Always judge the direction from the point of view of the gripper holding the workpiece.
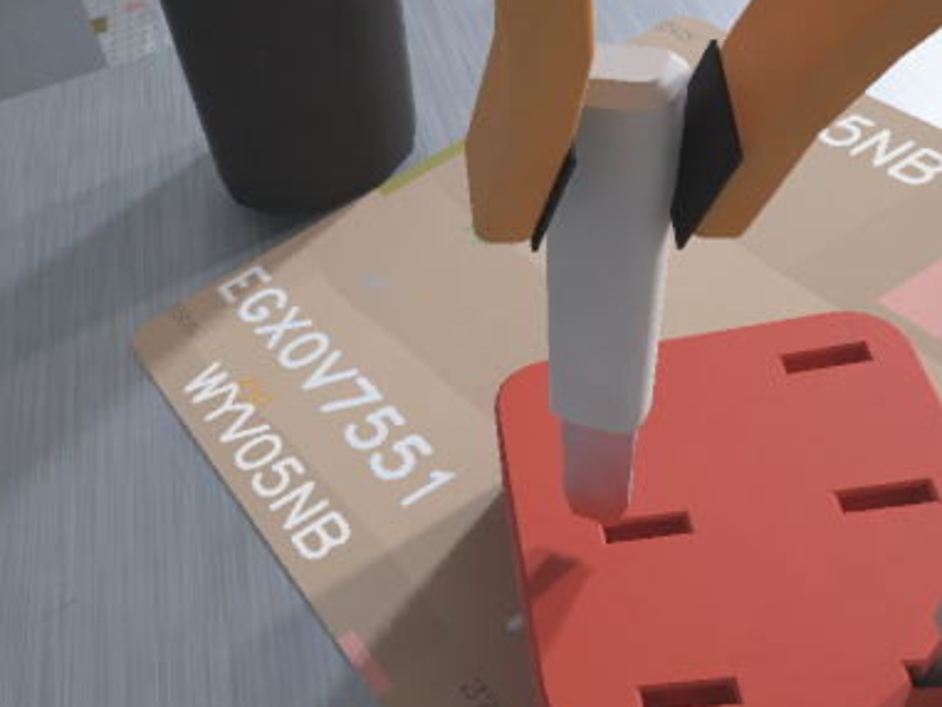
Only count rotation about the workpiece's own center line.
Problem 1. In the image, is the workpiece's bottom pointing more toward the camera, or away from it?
Away
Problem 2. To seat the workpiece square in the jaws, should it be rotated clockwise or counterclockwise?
Counterclockwise
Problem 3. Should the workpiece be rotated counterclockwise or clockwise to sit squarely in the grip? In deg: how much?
Counterclockwise, 32 degrees
